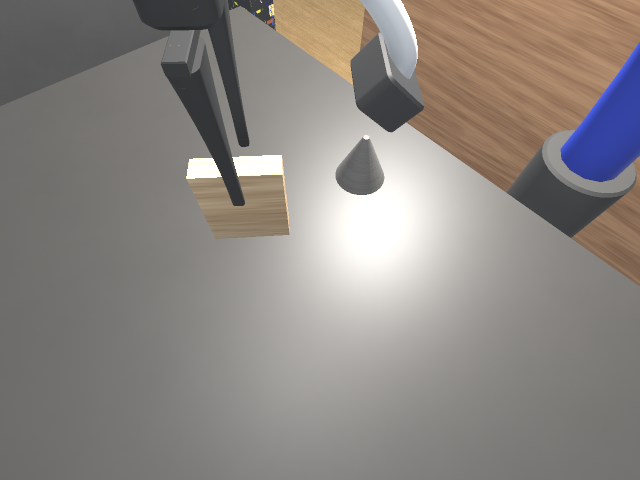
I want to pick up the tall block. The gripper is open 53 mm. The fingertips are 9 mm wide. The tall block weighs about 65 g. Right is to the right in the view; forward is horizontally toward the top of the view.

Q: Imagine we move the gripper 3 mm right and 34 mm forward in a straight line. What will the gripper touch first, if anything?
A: The tall block
